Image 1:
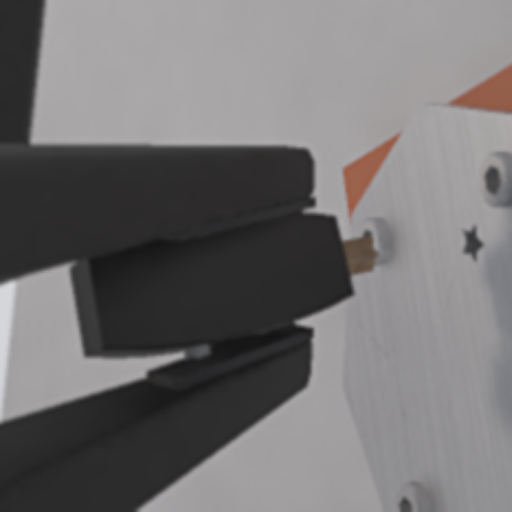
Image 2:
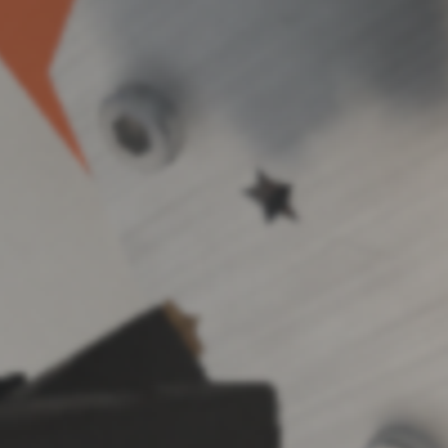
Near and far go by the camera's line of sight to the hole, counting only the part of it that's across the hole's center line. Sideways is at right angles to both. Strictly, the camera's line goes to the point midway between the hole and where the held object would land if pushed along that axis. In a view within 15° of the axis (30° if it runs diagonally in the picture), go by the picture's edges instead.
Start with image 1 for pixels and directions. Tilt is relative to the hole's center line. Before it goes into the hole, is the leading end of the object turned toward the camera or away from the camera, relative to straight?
away
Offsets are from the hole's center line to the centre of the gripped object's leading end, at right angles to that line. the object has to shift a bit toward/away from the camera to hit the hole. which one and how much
toward, 2 mm
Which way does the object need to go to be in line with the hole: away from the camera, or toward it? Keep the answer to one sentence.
It needs to go toward the camera.
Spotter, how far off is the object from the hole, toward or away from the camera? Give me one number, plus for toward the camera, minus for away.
-2 mm
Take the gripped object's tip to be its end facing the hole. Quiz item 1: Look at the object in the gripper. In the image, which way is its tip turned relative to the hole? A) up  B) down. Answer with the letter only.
A
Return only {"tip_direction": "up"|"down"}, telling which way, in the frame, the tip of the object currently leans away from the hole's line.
{"tip_direction": "up"}
